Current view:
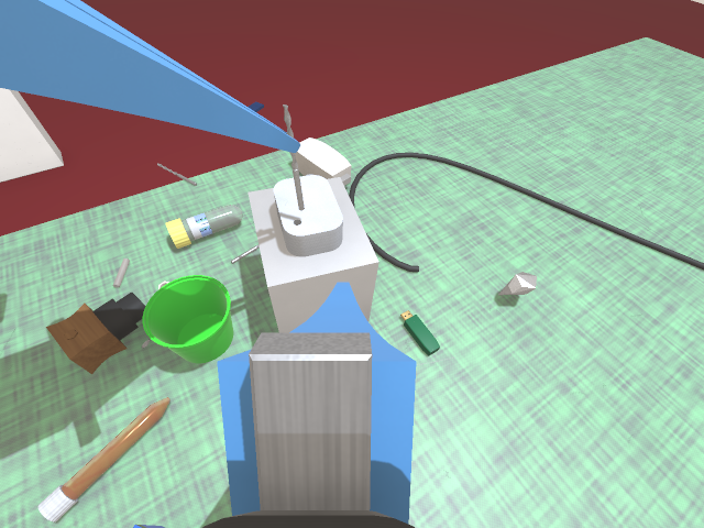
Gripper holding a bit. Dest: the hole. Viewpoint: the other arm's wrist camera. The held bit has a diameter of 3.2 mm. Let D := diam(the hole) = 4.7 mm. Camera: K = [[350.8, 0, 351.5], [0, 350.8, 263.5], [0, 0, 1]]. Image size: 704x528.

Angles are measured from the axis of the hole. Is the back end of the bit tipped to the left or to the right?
left
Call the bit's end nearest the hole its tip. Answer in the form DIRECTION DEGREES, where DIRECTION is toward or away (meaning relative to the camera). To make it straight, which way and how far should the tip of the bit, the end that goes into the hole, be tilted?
away 5.8
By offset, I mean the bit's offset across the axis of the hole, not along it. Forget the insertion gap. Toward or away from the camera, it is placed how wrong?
Too far away from the camera
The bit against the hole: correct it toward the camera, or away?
toward the camera
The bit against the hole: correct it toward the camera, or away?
toward the camera
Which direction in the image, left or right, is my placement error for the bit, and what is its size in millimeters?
Right, 3.2 mm
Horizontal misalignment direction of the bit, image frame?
right
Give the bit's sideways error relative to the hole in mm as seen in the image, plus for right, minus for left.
+3.2 mm
